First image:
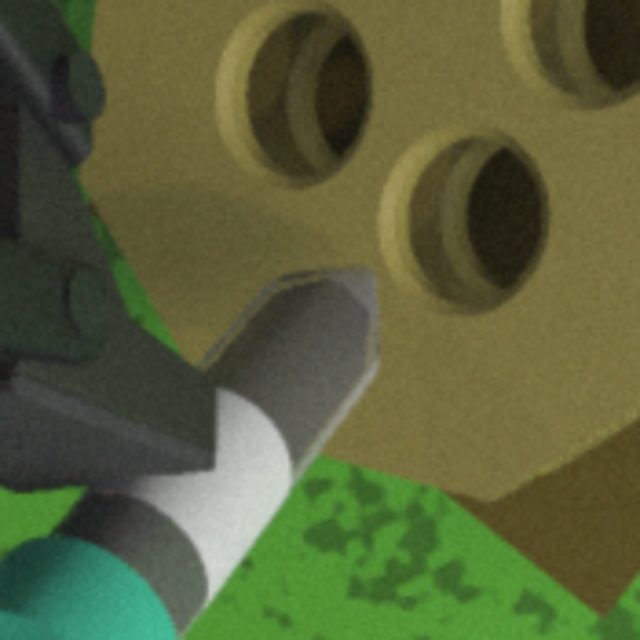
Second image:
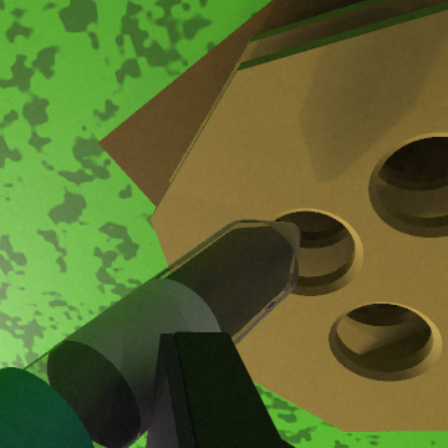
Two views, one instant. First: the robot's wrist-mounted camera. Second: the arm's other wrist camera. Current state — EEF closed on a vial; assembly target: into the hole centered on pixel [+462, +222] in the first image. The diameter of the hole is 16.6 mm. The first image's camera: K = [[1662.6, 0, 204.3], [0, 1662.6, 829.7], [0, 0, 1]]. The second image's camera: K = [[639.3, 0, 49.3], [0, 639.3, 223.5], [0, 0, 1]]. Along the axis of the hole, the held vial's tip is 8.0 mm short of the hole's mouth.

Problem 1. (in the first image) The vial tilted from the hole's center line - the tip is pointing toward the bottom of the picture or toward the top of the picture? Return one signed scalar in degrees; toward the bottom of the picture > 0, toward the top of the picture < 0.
-22

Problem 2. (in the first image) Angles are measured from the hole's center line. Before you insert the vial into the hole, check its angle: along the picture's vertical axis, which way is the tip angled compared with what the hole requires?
Up

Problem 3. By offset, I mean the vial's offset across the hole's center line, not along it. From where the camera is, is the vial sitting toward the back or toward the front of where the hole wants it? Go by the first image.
back

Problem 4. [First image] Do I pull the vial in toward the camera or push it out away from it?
Pull it in toward the camera, 9 mm.

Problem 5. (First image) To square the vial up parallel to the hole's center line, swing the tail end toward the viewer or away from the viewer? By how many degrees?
toward, 1°
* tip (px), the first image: (360, 280)
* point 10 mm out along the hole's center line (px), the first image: (424, 226)
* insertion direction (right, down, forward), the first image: [0.50, -0.34, 0.80]
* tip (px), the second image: (290, 231)
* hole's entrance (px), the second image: (305, 253)
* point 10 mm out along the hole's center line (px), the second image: (303, 284)
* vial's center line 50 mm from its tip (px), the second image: (104, 384)
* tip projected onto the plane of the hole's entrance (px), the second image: (293, 209)
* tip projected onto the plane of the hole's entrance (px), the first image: (391, 275)

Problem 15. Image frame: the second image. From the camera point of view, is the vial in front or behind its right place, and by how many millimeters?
In front, 9 mm

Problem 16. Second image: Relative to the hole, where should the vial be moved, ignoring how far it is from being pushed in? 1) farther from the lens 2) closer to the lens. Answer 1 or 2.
1
